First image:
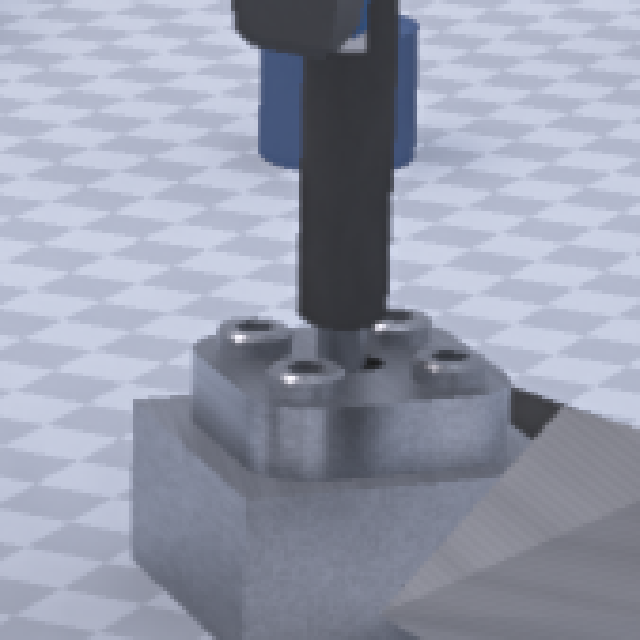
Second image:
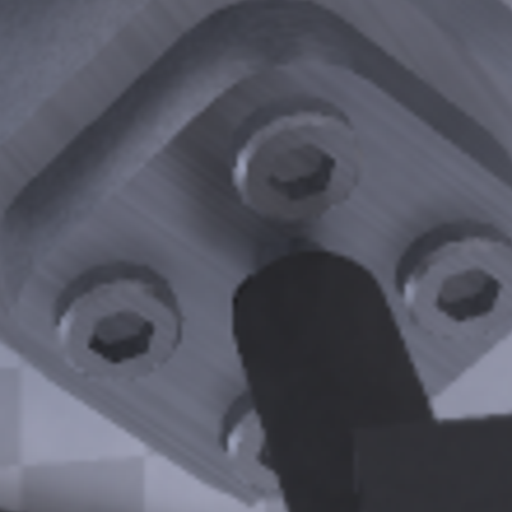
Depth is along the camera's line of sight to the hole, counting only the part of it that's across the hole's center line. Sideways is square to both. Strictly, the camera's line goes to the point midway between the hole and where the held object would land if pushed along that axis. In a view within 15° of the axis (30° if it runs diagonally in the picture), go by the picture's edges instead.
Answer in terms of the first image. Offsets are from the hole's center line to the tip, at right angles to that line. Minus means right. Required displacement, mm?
-1.6 mm
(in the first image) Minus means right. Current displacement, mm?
1.6 mm
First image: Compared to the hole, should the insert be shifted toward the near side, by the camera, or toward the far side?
Toward the far side, 1.6 mm.
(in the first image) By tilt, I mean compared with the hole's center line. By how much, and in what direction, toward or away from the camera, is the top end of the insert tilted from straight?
9° toward the camera
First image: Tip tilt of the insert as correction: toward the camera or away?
As correction, the tip should be tilted 9° toward the camera.
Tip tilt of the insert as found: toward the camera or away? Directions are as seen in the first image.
As found, the tip is tilted 9° away from the camera.
